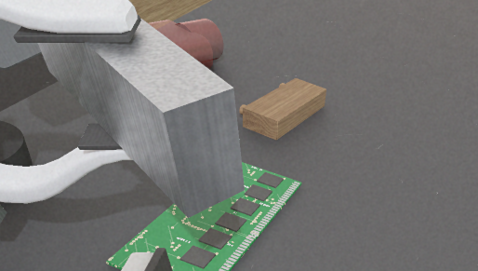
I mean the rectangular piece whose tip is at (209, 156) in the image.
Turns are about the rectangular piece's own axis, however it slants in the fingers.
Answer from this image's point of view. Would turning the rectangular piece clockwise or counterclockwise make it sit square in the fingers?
counterclockwise
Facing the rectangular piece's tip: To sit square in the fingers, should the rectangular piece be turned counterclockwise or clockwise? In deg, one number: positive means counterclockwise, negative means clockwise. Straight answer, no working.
+6
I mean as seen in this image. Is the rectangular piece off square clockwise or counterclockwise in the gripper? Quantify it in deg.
clockwise, 6 deg
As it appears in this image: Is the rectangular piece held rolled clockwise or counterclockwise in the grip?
clockwise
